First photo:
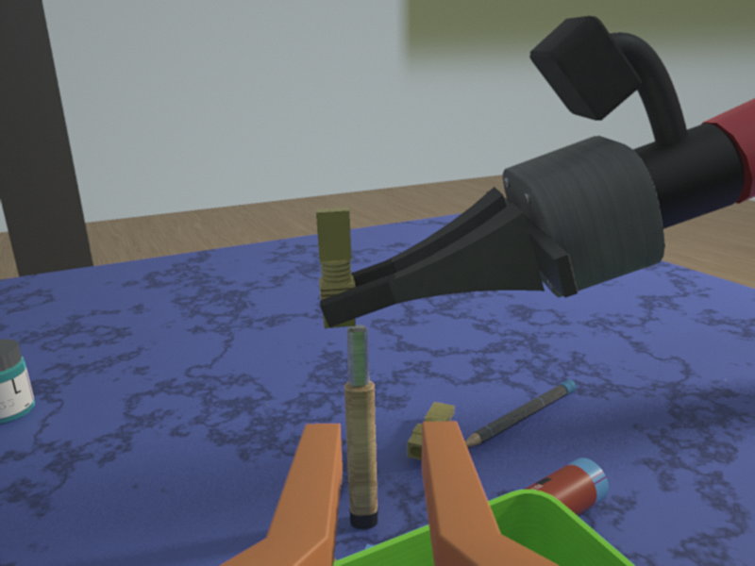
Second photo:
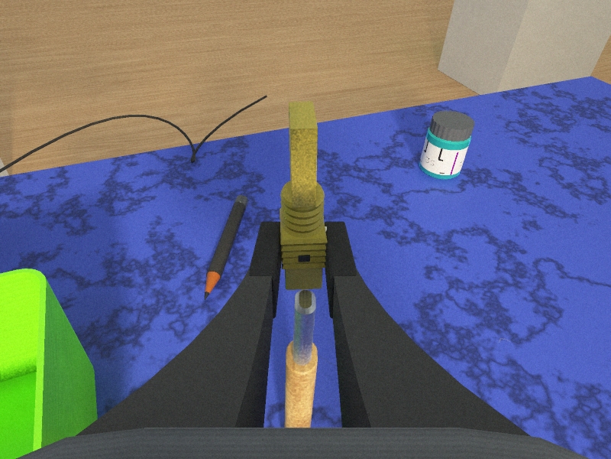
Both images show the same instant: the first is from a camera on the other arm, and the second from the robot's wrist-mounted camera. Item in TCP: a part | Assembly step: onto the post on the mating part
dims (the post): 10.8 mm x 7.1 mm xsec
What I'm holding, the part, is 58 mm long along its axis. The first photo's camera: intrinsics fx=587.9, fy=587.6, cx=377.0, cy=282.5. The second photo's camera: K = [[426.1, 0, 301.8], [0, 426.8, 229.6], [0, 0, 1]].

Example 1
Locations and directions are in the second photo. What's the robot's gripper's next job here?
Swing the part's tail end 2 degrees right, pivoting on its leading end. Twist it 4 degrees clockwise, as seen from its tail end. Move the part 1.5 mm right and 8.9 mm closer to the camera. Then slide it straight on.
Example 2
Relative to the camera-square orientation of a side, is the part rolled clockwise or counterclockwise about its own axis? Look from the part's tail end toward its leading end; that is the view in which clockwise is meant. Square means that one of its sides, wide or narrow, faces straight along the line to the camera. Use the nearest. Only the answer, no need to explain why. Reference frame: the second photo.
Counterclockwise
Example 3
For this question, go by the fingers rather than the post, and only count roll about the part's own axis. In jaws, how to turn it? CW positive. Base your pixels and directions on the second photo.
+3°
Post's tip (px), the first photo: (357, 326)
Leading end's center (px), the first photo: (339, 322)
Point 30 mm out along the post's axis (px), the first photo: (355, 270)
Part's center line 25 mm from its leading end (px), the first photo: (336, 276)
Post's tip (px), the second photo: (305, 298)
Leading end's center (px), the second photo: (302, 272)
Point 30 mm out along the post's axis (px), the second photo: (309, 231)
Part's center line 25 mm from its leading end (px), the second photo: (302, 216)
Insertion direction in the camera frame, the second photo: [-0.04, 0.75, 0.66]
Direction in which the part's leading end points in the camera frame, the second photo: [0.00, 0.76, 0.65]
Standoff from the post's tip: 3.2 mm
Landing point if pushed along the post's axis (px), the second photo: (302, 278)
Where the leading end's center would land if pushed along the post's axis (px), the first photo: (339, 328)
